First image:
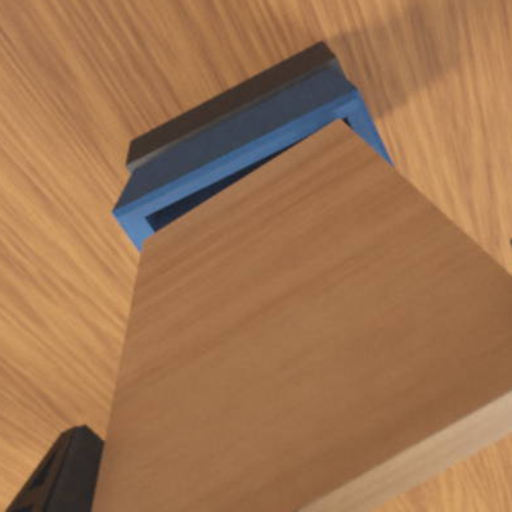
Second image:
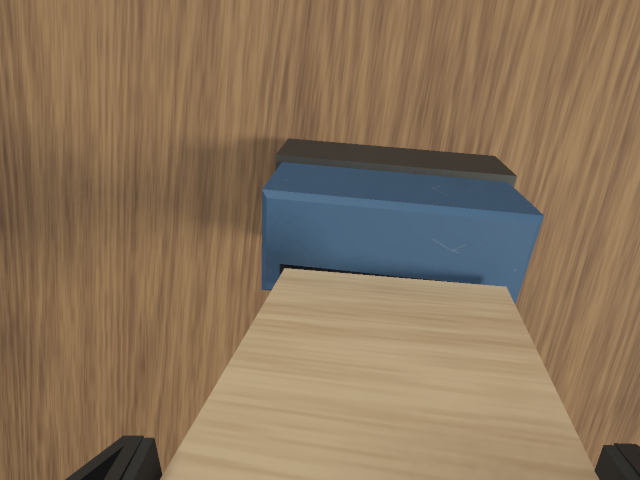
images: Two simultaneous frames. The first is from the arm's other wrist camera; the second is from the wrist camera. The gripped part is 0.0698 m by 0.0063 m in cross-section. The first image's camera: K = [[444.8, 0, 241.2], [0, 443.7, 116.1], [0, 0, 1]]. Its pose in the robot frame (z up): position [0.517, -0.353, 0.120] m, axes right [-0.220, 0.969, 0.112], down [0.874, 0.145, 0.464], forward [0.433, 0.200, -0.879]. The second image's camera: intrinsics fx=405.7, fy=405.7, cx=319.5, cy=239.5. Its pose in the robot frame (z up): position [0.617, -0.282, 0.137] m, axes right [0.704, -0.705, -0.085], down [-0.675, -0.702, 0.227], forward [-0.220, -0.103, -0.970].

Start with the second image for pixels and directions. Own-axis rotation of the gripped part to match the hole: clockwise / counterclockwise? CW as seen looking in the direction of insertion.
Clockwise

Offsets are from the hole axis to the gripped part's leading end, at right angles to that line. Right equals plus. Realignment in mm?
-1.9 mm

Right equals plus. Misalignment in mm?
1.9 mm

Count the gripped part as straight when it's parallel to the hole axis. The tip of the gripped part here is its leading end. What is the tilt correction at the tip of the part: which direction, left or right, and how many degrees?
Left, 4.4°

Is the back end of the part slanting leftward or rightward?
It slants leftward.

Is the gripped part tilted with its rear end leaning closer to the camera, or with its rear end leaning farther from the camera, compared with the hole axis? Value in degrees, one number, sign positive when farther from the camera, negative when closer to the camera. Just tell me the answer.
-2.9

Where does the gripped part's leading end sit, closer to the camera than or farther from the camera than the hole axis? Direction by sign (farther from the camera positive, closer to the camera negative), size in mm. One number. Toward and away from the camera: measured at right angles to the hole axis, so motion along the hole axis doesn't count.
-1.0

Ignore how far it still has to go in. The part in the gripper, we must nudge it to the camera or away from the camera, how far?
Away from the camera, 1.0 mm.

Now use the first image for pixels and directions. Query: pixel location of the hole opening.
[247, 177]

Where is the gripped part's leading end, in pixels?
[244, 187]

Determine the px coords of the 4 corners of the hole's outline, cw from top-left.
[144, 217], [346, 116], [355, 135], [155, 233]

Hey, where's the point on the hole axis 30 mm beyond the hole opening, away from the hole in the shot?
[250, 229]

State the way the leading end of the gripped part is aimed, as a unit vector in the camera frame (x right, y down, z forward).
[-0.11, -0.29, 0.95]

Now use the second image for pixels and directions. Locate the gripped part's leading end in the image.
[389, 285]

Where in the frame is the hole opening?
[383, 283]

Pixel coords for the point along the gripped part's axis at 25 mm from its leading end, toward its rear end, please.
[387, 330]

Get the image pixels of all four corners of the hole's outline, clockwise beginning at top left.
[279, 263], [494, 286], [489, 303], [279, 280]

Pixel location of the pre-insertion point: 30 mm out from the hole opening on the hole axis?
[388, 342]

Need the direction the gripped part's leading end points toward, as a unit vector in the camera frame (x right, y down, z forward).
[0.18, -0.38, 0.91]

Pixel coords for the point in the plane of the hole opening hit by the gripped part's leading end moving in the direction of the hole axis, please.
[389, 280]

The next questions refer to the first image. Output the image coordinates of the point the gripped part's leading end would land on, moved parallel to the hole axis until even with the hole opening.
[244, 183]

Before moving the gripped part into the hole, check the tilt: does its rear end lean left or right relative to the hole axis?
Right
